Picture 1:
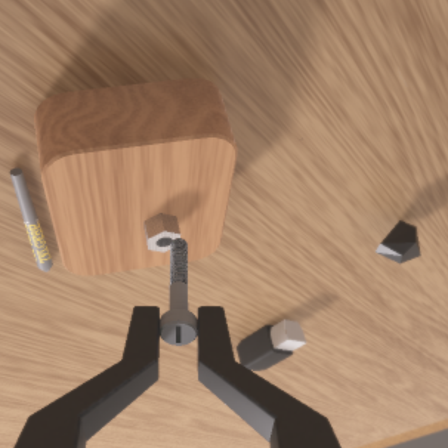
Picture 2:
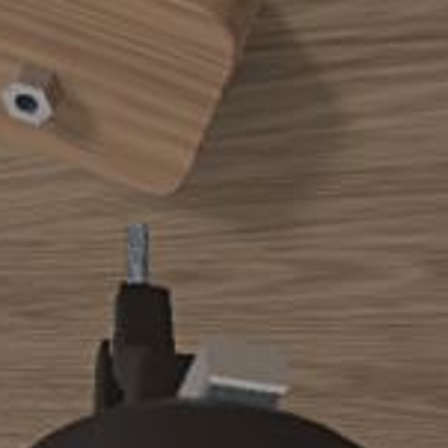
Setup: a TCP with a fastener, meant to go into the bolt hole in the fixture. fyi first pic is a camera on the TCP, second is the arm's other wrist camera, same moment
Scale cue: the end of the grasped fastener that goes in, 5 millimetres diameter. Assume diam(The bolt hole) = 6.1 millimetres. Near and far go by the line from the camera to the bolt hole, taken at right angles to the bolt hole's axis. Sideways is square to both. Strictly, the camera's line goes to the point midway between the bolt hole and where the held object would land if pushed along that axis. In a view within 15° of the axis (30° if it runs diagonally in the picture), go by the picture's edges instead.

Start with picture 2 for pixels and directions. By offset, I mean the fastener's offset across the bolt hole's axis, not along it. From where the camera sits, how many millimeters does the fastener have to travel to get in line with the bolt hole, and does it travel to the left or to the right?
34 mm, to the left
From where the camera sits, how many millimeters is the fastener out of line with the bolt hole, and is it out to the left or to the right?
34 mm, to the right
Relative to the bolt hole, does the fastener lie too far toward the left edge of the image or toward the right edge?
It lies too far toward the right edge.
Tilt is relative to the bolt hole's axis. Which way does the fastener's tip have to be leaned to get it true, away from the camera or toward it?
Toward
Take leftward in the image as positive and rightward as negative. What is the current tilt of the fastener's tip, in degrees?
13°
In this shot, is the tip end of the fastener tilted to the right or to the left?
It's tilted to the left.
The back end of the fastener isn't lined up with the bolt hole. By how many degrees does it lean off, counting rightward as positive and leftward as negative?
+13°
